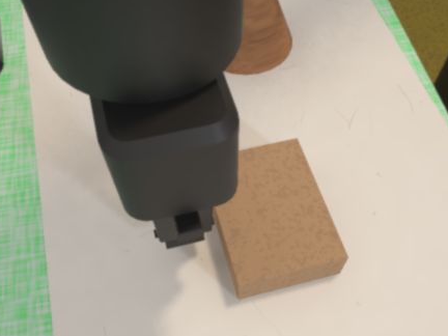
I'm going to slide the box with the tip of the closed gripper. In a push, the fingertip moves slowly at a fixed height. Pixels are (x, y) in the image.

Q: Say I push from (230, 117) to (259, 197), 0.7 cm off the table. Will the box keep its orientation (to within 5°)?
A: Yes
